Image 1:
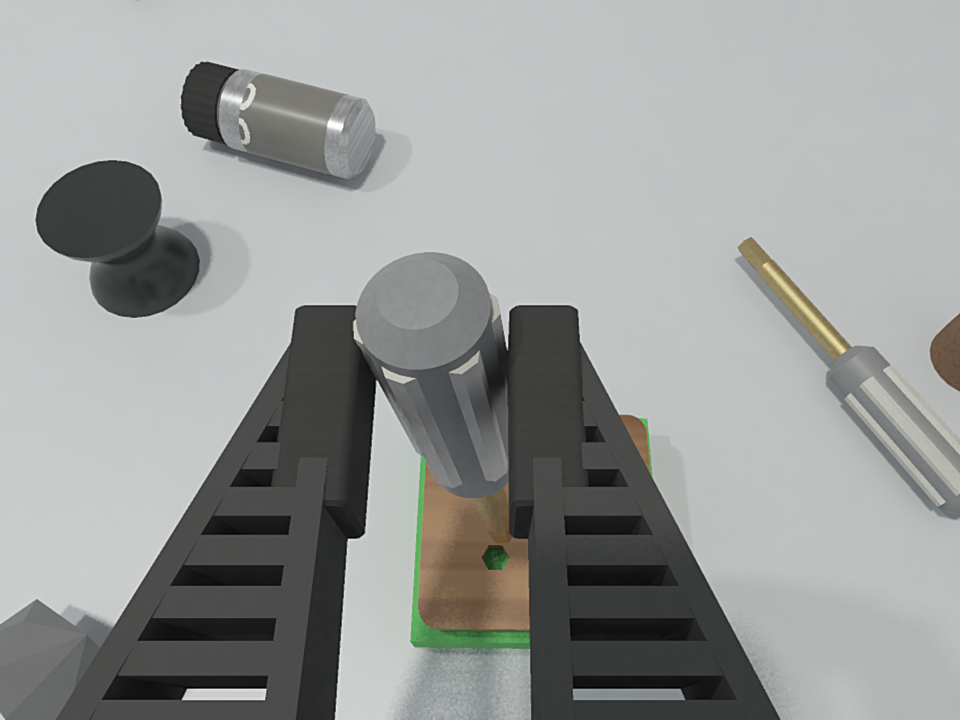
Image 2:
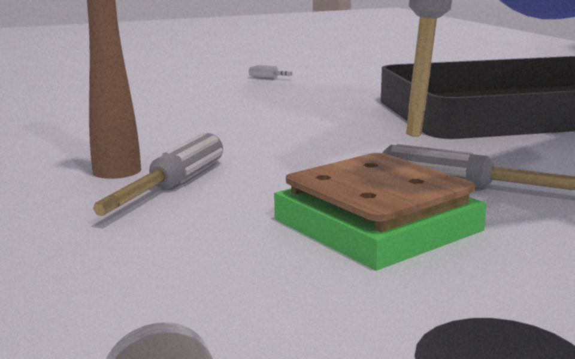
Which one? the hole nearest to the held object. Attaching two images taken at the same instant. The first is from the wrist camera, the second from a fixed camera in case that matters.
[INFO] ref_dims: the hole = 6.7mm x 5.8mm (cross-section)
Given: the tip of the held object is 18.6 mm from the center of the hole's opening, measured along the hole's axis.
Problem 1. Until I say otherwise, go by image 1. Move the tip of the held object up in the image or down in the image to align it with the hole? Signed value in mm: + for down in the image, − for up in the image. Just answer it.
1
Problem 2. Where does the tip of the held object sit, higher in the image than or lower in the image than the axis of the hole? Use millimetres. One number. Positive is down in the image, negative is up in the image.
-1
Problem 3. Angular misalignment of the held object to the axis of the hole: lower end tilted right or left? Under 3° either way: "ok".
right
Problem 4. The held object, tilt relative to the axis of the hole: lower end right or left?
right
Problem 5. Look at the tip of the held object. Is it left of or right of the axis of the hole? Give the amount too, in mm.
1 mm right
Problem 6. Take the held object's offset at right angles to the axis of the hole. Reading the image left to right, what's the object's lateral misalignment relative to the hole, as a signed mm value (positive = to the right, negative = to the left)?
+1 mm
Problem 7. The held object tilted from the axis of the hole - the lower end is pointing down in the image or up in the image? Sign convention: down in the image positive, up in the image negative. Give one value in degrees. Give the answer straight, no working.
0
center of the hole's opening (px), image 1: [495, 557]
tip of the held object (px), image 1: [501, 531]
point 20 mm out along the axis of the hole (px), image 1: [495, 536]
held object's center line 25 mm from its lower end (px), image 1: [489, 496]
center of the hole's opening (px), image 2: [416, 181]
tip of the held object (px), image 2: [413, 134]
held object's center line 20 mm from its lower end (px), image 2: [420, 83]
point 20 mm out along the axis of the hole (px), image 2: [418, 131]
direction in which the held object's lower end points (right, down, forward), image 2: [-0.05, 0.91, 0.41]
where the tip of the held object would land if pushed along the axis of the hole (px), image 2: [411, 181]
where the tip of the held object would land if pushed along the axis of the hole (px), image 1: [501, 551]
